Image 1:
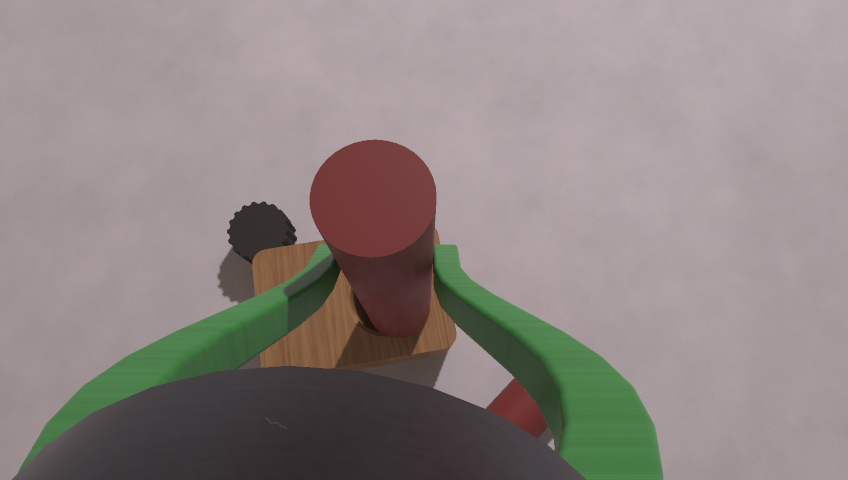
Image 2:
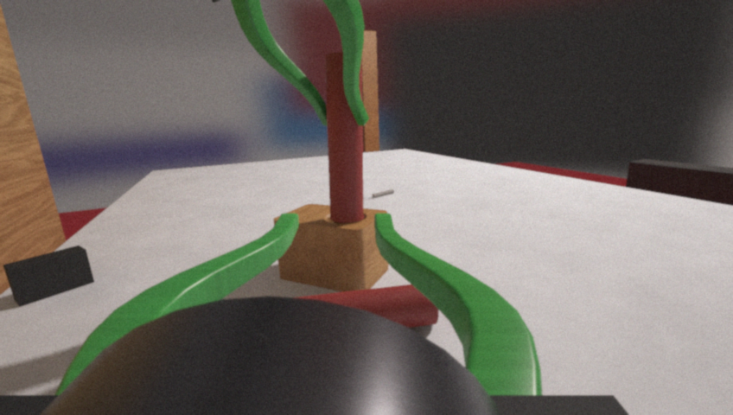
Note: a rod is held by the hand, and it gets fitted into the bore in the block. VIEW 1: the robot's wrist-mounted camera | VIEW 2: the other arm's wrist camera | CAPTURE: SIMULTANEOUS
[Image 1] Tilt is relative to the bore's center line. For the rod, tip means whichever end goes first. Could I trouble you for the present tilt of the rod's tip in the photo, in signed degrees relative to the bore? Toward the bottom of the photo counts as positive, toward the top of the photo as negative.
+3°
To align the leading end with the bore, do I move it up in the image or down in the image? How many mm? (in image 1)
4.9 mm up
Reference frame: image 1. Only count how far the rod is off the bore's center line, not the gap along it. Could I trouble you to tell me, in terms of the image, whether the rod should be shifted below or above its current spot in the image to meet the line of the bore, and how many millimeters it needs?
Above, 4.9 mm
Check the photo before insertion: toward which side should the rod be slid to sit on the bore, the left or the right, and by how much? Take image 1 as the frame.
The left, 5.5 mm
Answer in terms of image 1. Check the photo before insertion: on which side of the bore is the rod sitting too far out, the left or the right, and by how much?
The right, 5.5 mm
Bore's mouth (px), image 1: [386, 295]
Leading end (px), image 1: [399, 306]
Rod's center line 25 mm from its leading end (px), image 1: [396, 293]
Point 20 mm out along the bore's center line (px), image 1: [383, 286]
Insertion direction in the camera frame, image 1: [0.00, 0.26, 0.97]
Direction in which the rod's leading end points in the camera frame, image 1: [0.00, 0.31, 0.95]
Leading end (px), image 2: [347, 218]
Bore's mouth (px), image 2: [345, 216]
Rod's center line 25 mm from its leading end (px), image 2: [346, 187]
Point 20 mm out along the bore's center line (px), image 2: [344, 192]
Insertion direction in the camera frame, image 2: [0.04, 0.96, 0.27]
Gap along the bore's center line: 0.8 mm
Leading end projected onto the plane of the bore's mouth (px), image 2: [347, 219]
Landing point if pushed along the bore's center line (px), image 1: [399, 306]
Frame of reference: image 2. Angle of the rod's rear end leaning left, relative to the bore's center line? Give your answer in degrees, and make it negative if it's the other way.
-2
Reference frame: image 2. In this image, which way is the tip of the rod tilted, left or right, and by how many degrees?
Left, 2 degrees
